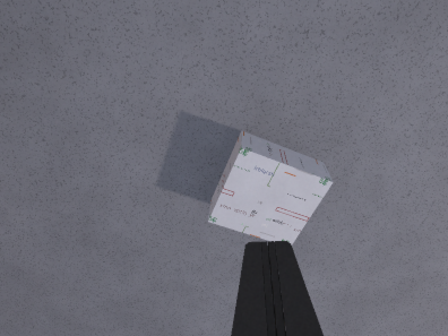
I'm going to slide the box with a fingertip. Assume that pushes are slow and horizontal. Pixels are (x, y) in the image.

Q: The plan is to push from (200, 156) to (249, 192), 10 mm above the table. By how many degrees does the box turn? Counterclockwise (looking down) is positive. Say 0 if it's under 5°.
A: 16
